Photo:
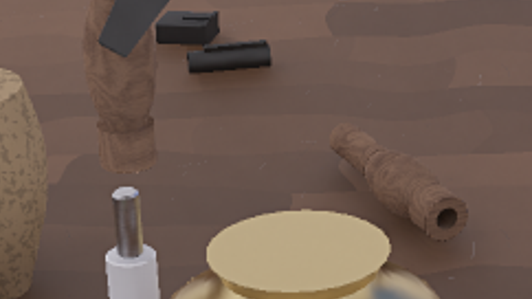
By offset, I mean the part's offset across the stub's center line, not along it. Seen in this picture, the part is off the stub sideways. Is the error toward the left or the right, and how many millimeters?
Toward the right, 2.0 mm
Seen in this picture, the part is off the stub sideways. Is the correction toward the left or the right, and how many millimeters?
Toward the left, 2.0 mm
